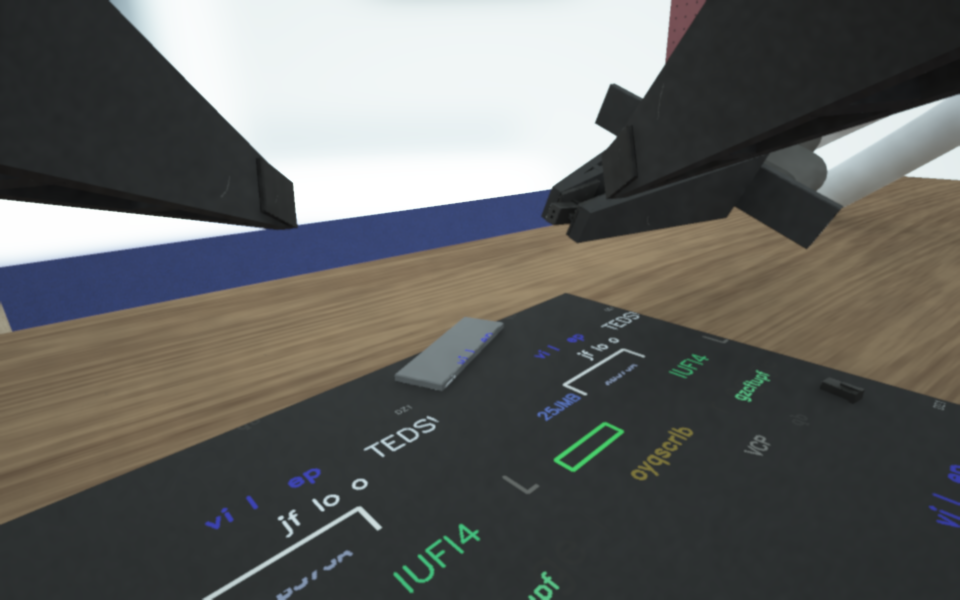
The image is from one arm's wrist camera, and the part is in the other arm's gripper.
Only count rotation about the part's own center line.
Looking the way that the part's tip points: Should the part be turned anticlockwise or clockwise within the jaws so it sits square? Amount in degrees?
anticlockwise, 7.2°
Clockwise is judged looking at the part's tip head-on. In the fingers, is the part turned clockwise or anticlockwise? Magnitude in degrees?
anticlockwise, 7.2°
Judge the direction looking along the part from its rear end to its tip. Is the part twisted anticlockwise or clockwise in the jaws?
clockwise
